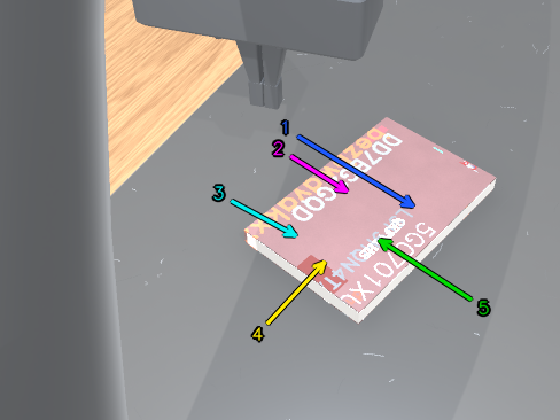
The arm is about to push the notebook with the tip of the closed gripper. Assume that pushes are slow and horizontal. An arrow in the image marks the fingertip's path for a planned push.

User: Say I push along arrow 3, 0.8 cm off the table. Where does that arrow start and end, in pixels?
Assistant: From (232, 201) to (294, 235)

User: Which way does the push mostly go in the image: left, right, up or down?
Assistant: right

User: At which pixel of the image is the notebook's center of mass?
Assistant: (374, 209)

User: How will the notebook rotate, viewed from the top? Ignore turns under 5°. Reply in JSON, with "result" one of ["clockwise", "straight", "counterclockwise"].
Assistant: {"result": "counterclockwise"}
